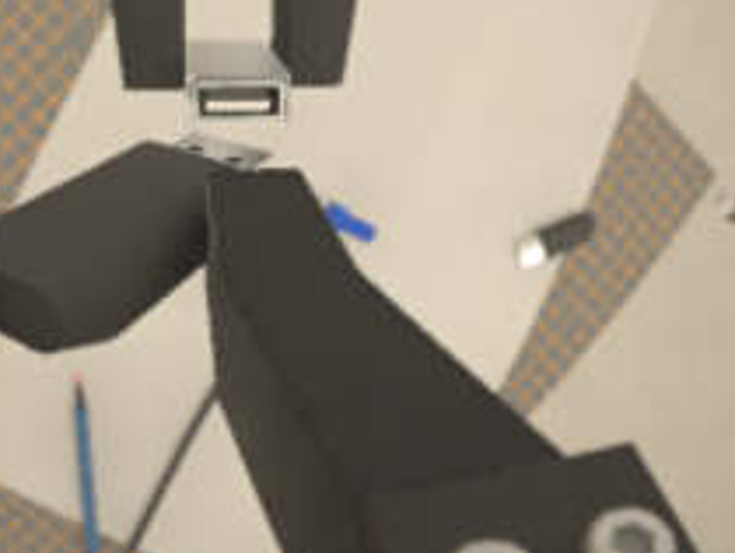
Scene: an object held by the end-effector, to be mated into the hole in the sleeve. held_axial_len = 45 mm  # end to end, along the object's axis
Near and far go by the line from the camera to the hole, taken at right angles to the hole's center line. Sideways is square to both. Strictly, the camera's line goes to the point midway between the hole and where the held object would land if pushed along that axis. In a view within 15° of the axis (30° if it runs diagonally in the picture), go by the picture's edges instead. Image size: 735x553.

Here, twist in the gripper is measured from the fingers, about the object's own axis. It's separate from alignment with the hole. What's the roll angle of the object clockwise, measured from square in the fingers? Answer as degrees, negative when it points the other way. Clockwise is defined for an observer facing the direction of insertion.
+7
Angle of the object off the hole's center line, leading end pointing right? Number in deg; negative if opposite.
+30
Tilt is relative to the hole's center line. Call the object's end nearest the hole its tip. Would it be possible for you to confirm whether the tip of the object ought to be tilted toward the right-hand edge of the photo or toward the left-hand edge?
It ought to be tilted toward the left-hand edge.
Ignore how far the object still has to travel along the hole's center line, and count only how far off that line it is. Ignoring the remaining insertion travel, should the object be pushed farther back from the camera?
No.
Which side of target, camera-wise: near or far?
Far.
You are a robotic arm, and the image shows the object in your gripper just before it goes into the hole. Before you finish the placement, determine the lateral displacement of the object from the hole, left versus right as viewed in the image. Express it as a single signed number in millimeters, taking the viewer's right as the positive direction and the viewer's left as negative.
-3.6 mm
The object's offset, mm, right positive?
-3.6 mm
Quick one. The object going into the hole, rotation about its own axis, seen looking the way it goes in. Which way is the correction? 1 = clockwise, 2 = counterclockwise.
2
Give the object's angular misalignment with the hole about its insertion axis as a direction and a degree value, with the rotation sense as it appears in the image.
clockwise 7 deg
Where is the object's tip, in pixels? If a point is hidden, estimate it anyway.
(232, 156)
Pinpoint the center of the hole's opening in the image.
(239, 101)
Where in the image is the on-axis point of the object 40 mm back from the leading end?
(43, 282)
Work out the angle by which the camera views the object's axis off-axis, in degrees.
32°
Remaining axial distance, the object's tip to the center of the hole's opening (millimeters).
14.7 mm
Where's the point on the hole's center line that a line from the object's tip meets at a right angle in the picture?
(251, 129)
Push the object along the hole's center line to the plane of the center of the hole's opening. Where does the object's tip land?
(222, 126)
